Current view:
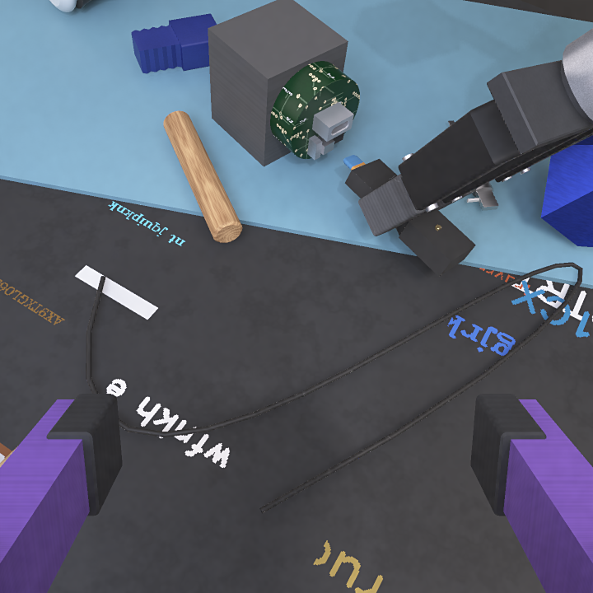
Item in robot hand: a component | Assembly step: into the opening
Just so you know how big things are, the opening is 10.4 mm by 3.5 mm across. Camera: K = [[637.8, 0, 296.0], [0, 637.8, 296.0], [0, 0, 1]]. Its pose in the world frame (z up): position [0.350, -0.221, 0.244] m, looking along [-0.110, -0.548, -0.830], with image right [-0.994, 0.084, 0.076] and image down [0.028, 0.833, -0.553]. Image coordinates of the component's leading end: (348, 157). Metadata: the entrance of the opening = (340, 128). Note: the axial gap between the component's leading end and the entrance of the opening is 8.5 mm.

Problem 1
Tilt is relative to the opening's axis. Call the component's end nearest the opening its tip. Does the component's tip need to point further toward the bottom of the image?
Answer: Yes

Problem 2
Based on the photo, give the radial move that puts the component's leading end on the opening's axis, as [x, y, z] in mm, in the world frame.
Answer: [-0.5, -0.4, 11.2]

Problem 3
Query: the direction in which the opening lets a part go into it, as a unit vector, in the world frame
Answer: [0.58, -0.81, 0.00]

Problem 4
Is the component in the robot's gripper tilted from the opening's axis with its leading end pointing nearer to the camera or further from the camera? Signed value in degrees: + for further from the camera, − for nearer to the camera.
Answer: -5.7

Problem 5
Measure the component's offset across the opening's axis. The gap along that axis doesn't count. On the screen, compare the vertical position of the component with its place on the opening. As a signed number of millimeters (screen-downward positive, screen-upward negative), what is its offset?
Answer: +7.8 mm

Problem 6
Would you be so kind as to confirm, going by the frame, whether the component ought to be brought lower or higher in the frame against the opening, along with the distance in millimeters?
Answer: Higher, 7.8 mm

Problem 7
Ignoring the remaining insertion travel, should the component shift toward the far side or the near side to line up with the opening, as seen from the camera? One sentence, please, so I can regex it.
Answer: It should shift toward the near side.

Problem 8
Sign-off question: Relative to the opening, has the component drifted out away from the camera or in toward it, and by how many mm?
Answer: Out away from the camera, 8.1 mm

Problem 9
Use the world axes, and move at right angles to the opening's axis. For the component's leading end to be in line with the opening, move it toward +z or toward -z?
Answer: +z

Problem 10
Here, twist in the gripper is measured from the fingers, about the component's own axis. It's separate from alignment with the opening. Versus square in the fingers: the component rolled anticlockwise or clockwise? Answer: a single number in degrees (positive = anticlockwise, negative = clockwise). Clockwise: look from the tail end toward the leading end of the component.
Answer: -0.3

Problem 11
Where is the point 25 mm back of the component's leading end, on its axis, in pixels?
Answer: (386, 193)

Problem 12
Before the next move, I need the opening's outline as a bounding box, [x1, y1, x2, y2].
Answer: [331, 121, 348, 134]

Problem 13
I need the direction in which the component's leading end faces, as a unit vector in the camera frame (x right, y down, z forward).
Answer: [-0.66, -0.70, 0.28]

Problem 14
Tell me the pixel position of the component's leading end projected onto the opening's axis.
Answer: (353, 138)

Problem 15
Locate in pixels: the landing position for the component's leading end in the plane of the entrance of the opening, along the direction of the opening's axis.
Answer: (336, 147)

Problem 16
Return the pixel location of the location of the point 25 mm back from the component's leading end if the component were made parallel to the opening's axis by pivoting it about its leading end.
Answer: (386, 190)
